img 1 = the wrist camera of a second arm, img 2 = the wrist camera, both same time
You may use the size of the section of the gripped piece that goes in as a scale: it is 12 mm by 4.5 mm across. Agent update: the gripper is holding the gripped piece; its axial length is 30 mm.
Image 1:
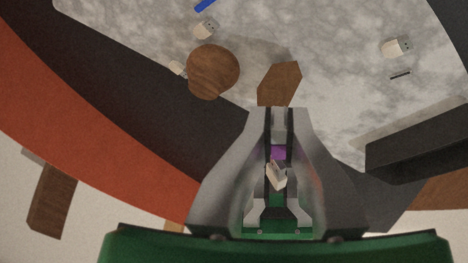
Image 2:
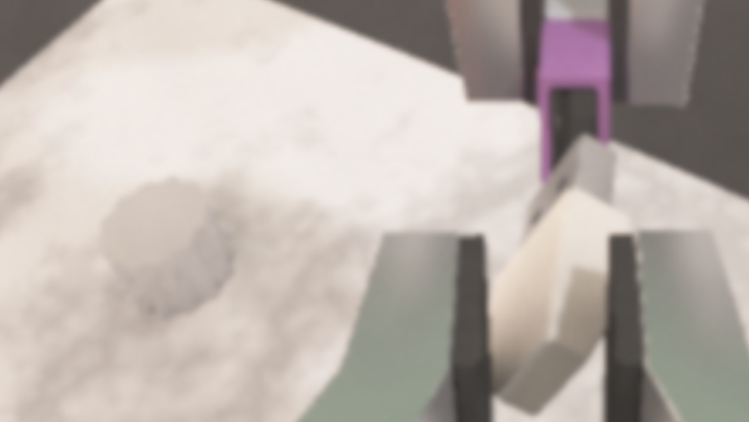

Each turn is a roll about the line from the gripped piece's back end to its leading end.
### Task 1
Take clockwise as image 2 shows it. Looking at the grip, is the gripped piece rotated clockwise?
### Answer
Yes

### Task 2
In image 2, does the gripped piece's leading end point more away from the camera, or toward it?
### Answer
Away
